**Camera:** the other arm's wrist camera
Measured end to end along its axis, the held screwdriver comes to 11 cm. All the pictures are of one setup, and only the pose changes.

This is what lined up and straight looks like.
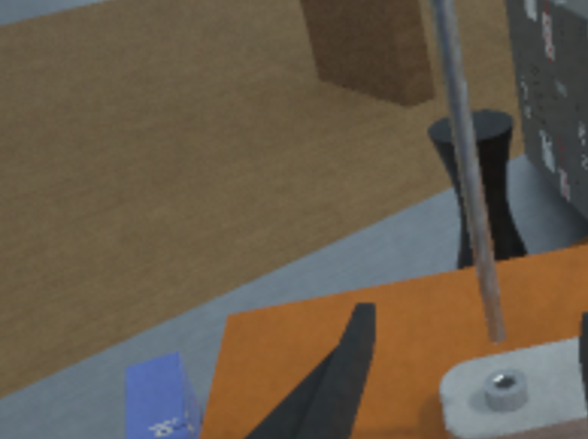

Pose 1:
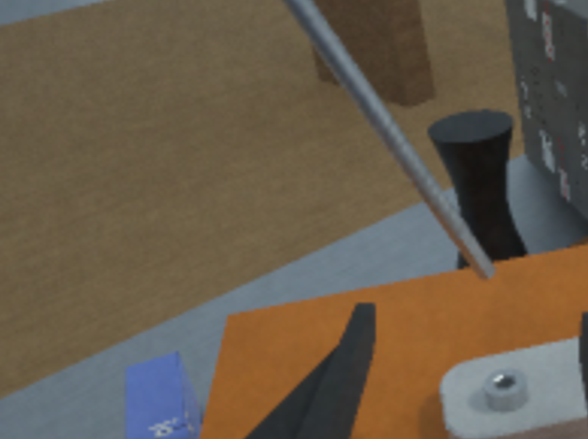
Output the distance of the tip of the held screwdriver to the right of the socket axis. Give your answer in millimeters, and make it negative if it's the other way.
0.3
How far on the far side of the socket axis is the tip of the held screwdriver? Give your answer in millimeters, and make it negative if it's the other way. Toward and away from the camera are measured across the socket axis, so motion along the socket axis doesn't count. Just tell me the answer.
-1.1
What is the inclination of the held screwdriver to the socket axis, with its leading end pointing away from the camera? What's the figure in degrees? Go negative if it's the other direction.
4

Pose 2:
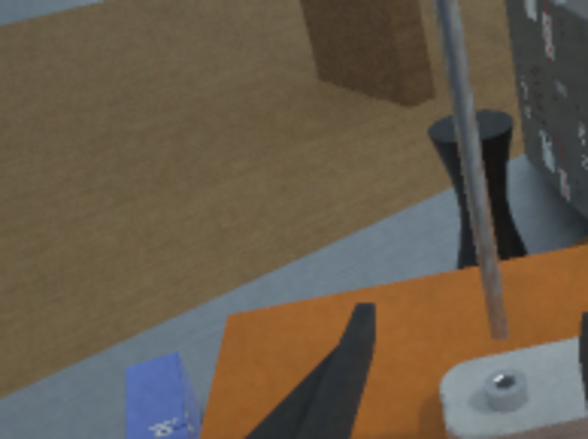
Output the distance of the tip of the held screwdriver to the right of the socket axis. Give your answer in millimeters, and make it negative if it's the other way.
0.6
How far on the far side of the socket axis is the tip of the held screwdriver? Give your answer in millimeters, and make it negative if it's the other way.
-1.9
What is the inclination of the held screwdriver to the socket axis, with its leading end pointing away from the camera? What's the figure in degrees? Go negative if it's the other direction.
0

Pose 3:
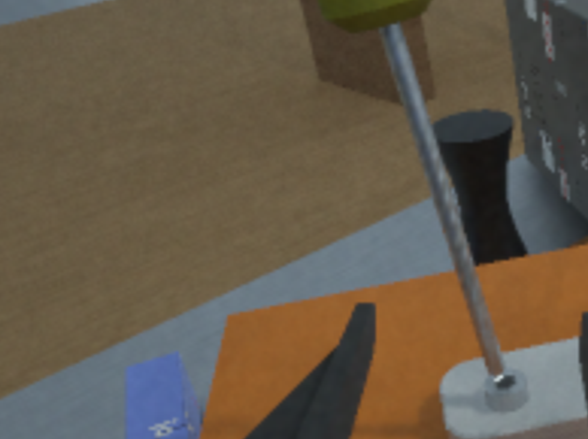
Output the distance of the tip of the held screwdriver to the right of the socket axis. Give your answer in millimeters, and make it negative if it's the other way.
-1.0
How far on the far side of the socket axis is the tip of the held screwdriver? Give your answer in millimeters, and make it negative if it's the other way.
0.0
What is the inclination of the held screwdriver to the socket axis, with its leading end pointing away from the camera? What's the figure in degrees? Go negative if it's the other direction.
-7

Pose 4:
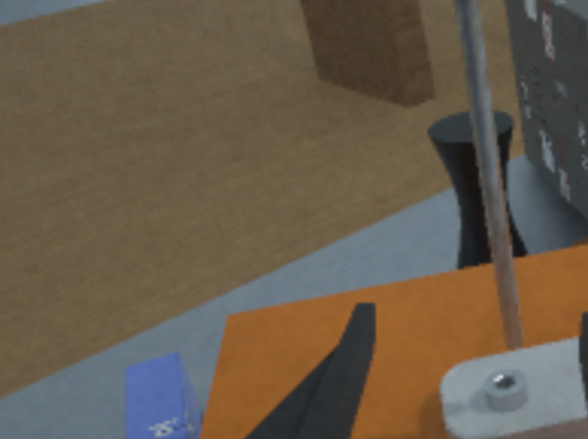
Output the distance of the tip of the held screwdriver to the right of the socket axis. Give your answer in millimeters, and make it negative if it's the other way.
3.0
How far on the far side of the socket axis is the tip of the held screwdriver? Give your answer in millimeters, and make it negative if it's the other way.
-2.9
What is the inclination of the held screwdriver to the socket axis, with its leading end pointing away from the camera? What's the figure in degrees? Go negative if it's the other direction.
2

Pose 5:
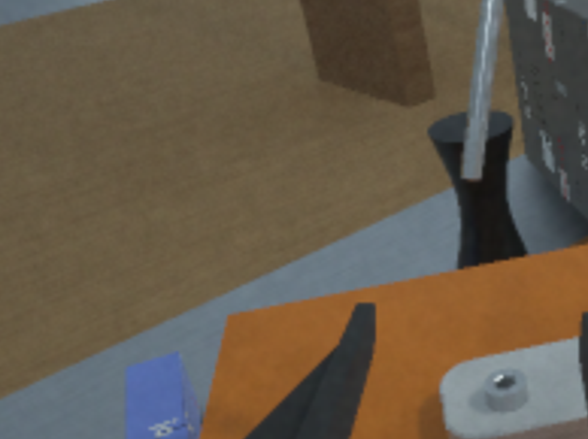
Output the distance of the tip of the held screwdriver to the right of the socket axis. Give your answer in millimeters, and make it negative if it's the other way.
-0.1
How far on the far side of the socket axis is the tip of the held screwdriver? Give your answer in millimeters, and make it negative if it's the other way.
0.0
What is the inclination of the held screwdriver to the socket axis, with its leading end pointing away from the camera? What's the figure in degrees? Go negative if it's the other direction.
-15

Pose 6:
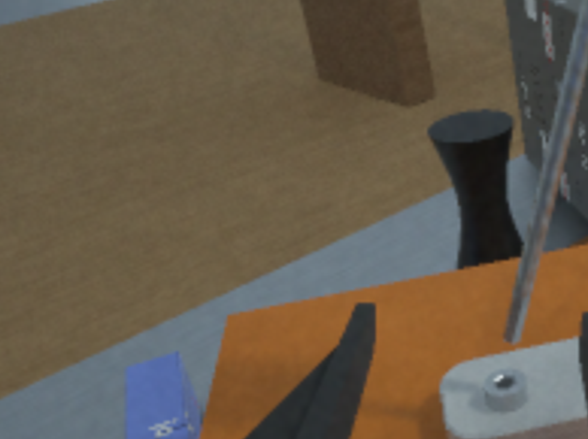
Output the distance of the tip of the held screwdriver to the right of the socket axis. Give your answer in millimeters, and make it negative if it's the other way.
2.4
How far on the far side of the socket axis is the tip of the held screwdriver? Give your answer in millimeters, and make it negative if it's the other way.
3.5
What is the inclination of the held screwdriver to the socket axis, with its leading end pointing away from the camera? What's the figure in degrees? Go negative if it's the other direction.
-3

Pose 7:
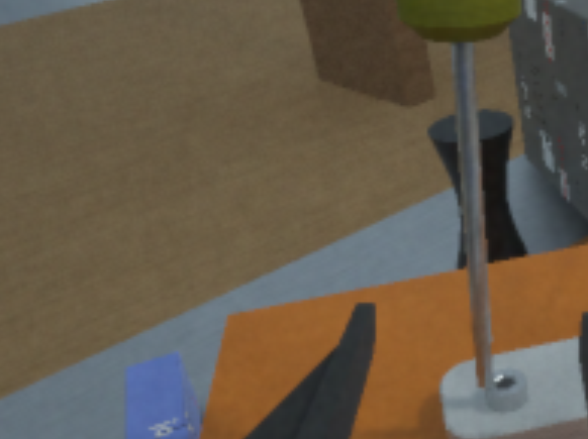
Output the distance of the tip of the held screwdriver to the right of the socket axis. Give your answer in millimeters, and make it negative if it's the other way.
-3.7
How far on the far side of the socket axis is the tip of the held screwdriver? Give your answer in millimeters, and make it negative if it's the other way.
-0.1
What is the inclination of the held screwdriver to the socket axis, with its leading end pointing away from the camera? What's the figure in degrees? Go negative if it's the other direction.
-1
